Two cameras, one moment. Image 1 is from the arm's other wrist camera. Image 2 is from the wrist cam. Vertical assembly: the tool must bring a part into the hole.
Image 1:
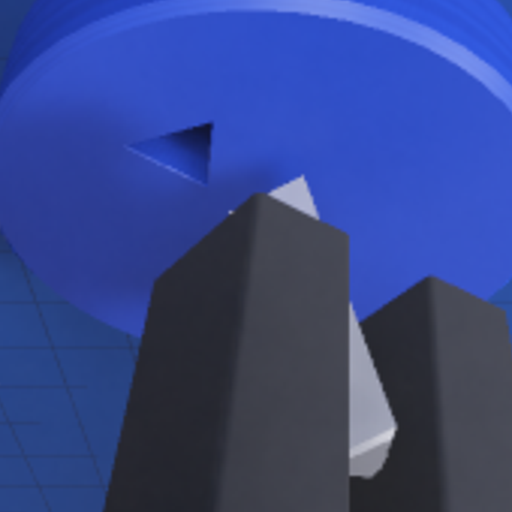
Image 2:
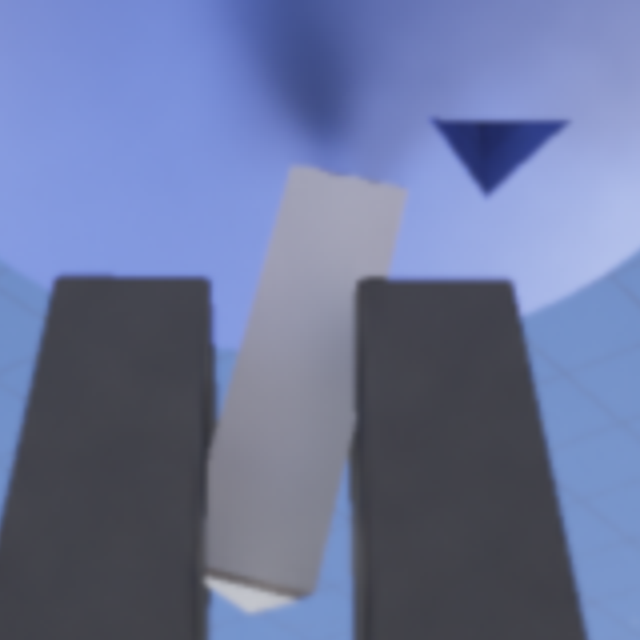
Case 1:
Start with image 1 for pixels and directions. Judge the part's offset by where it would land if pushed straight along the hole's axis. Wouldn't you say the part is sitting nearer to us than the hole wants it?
No

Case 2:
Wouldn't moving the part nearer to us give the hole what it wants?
Yes

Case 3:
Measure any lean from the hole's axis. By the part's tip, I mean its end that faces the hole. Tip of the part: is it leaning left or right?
Left.

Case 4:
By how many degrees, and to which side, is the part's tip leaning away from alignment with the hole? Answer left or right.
17 degrees, left
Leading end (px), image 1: (274, 203)
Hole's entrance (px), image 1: (181, 152)
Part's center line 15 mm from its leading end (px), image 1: (318, 332)
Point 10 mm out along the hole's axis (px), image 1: (169, 237)
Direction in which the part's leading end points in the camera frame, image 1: [-0.29, -0.70, 0.65]
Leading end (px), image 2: (350, 188)
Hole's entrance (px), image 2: (495, 147)
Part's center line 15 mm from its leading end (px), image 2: (298, 394)
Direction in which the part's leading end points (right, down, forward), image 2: [0.24, -0.82, 0.52]
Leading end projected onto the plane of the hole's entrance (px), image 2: (349, 163)
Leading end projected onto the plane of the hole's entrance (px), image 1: (275, 185)
